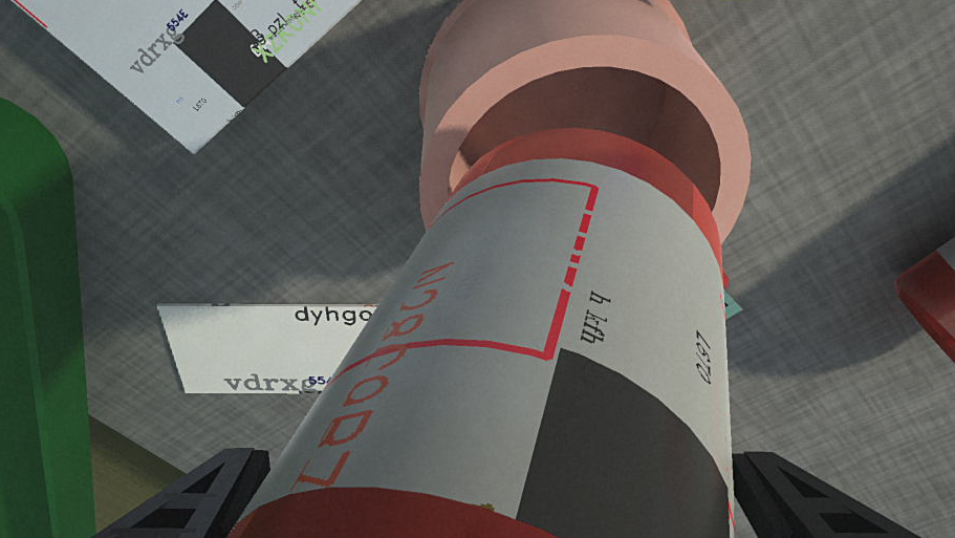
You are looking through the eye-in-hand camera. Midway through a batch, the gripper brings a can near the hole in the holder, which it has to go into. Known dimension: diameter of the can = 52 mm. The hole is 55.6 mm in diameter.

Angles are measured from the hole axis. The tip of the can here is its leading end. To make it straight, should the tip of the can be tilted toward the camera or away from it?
The tip should be tilted 8.8° toward the camera.

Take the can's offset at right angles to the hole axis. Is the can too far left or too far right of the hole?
left

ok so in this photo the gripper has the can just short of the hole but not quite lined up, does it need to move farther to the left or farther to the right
farther to the right

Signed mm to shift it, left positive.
-4.1 mm

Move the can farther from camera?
No

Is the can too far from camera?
Yes

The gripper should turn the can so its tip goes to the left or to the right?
So the tip goes to the left.

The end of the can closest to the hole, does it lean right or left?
It leans right.

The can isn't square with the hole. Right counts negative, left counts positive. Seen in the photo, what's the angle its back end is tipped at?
14.5°
